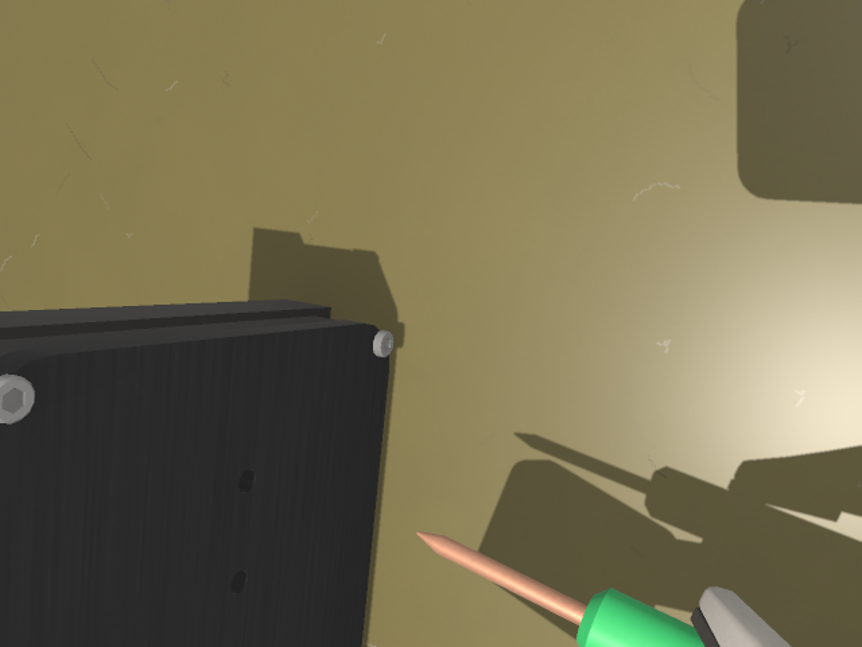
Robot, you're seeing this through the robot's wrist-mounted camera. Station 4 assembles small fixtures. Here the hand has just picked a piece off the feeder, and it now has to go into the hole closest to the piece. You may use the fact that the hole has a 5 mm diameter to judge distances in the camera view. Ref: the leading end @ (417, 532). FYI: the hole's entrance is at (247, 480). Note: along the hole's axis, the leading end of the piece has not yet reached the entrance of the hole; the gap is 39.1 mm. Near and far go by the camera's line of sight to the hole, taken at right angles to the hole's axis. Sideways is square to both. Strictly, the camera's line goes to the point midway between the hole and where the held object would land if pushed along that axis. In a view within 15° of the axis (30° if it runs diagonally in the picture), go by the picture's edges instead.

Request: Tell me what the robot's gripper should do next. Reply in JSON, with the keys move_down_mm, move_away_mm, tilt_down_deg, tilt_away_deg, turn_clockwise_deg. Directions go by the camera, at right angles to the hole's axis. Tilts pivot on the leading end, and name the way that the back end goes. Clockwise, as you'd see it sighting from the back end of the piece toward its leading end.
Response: {"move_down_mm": 0.9, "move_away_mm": -2.0, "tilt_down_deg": -7, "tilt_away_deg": -4, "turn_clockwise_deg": 0}
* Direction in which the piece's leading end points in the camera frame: [-0.84, -0.29, 0.45]
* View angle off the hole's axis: 51 degrees
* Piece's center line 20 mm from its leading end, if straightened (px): (518, 566)
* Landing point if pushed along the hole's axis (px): (254, 478)
